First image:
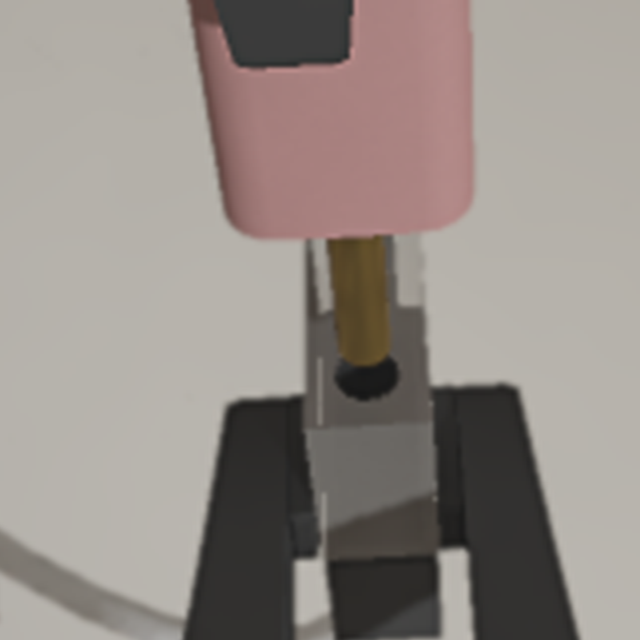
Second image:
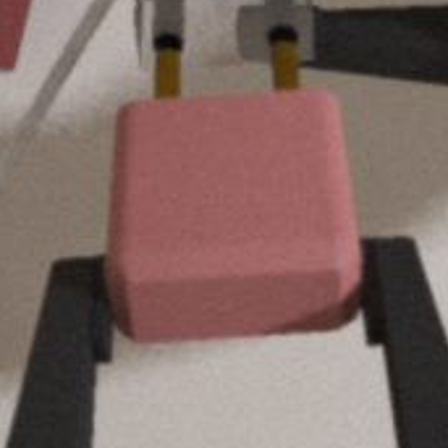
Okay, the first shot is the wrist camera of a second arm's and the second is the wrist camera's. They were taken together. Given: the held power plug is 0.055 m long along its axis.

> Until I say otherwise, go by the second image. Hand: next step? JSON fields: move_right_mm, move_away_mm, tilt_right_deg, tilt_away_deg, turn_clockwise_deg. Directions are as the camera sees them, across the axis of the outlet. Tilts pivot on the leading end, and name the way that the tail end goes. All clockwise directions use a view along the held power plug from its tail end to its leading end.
{"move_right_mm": 0.0, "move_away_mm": 0.0, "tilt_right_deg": 0, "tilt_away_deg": 0, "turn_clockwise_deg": 0}
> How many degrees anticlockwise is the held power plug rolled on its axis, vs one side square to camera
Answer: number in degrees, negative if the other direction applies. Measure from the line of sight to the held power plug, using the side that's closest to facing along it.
2
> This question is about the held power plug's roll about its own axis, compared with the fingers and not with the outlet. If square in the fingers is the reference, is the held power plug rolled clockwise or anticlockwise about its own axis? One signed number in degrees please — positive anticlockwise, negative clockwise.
0
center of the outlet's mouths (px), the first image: (363, 285)
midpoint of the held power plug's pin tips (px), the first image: (361, 258)
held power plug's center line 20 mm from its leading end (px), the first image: (346, 86)
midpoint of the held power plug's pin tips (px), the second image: (225, 54)
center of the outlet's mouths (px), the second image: (225, 41)
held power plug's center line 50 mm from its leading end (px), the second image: (234, 281)
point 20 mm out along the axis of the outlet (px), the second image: (228, 119)
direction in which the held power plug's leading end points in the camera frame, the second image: [-0.04, -0.66, 0.75]
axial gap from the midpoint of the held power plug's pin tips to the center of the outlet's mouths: 3 mm
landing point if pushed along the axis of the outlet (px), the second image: (225, 41)
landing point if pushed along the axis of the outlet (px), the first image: (363, 285)
